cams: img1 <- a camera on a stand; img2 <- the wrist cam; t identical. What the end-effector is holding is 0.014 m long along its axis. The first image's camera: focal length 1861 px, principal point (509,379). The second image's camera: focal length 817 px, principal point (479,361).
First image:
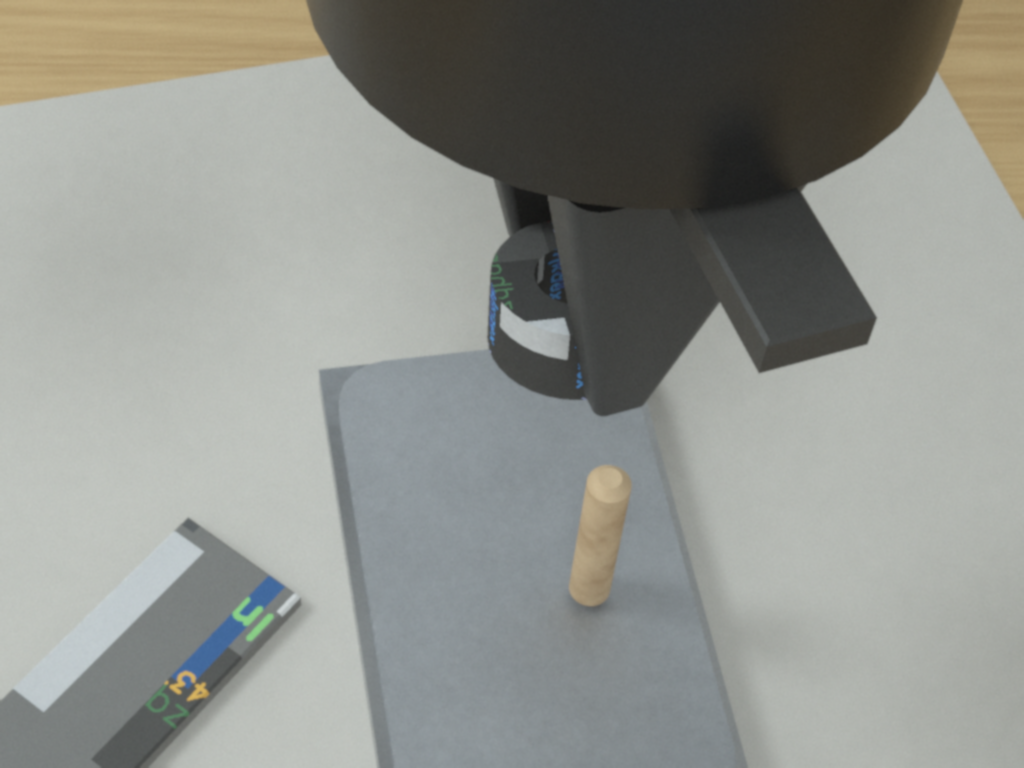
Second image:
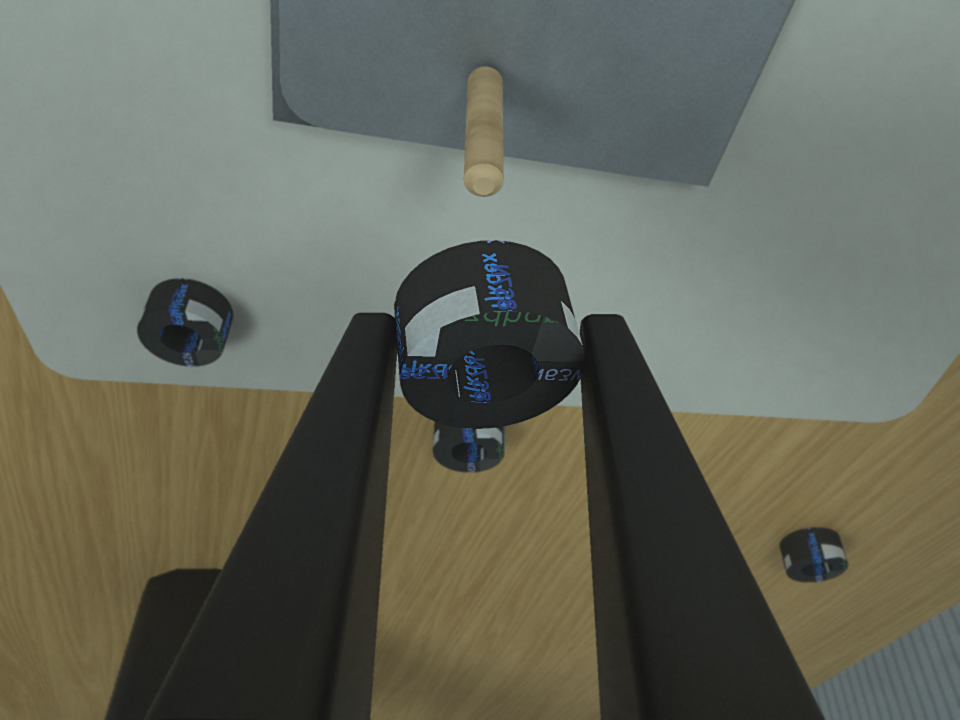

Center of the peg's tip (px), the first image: (610,478)
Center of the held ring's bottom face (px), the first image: (571,340)
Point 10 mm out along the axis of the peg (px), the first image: (616,447)
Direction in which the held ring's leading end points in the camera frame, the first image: [-0.04, 0.70, 0.71]
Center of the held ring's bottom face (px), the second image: (480,304)
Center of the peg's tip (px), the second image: (483,186)
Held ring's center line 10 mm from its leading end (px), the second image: (489,352)
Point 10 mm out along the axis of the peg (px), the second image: (483,217)
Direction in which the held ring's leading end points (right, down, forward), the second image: [-0.13, -0.77, 0.63]
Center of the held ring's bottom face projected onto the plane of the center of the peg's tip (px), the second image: (483,135)
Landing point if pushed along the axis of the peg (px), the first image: (549,495)

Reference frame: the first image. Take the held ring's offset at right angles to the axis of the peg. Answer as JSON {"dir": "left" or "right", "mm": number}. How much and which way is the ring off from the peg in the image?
{"dir": "left", "mm": 10.4}

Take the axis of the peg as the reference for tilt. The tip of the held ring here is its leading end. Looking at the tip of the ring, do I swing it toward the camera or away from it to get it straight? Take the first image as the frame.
Away

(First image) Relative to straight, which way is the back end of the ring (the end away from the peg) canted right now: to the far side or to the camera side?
Far side

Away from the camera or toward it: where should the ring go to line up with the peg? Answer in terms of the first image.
Away from it

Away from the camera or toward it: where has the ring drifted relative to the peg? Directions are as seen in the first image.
Toward it

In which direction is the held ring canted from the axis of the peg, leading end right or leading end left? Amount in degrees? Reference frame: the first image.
2 deg right

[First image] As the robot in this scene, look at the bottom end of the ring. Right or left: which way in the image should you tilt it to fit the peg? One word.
left

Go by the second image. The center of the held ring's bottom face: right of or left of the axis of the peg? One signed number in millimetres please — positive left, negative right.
0.2
